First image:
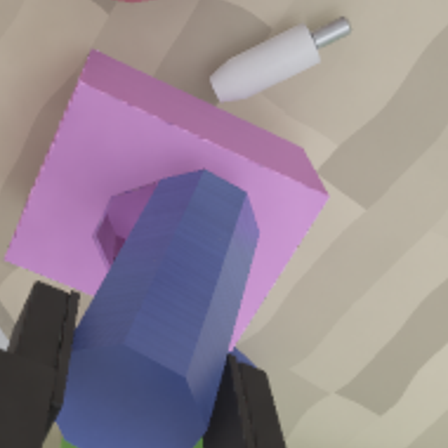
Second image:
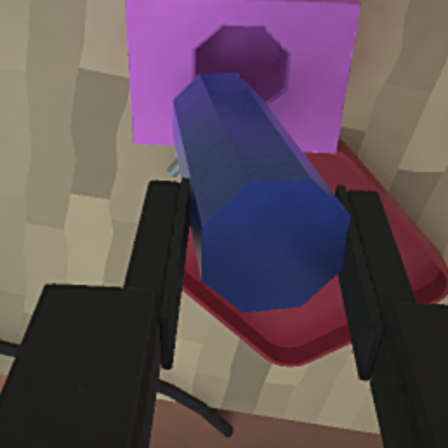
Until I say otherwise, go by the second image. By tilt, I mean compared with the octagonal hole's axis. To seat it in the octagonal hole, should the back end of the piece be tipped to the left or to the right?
left
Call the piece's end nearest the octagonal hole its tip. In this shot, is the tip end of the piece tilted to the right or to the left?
It's tilted to the left.
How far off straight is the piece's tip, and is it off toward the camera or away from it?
10°, away from the camera
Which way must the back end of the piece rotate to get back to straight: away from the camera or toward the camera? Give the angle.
Away from the camera, 10°
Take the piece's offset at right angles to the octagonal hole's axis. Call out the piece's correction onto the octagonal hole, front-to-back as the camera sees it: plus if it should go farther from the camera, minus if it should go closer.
-12.5 mm
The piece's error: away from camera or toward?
Away from the camera.
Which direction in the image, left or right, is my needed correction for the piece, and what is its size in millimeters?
Right, 6.8 mm
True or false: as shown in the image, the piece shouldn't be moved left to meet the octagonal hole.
True
